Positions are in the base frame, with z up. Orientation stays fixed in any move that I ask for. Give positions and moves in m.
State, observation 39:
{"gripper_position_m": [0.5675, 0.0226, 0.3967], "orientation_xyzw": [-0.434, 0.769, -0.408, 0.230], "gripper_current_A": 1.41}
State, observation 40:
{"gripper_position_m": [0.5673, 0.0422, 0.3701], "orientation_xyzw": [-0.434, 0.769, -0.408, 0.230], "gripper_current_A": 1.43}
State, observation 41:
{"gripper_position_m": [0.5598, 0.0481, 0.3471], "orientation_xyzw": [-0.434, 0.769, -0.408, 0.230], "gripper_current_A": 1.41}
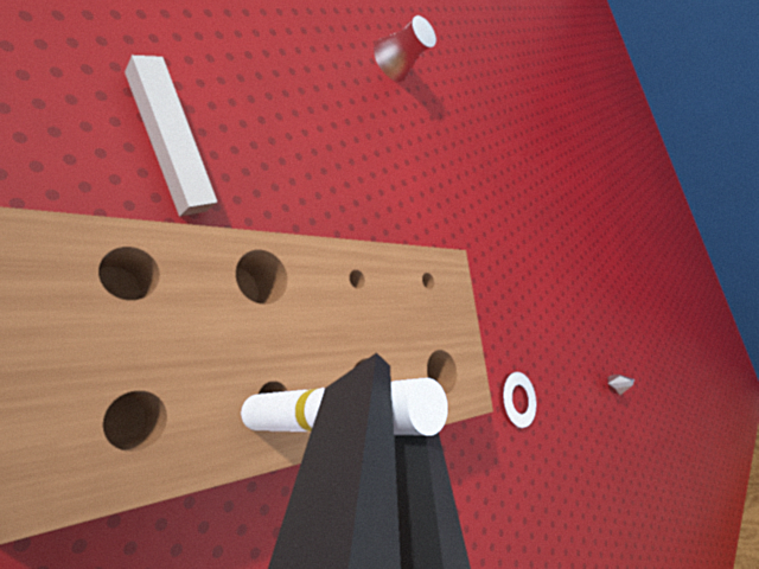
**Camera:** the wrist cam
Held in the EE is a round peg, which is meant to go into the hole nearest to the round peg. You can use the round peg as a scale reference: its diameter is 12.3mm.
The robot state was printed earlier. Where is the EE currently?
[0.5598, 0.0481, 0.3471]
